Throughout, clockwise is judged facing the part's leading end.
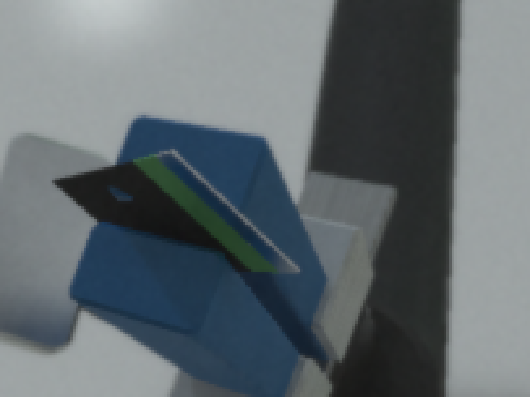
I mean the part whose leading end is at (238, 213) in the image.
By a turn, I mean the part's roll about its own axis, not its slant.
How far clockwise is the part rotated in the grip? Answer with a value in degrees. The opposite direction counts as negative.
16
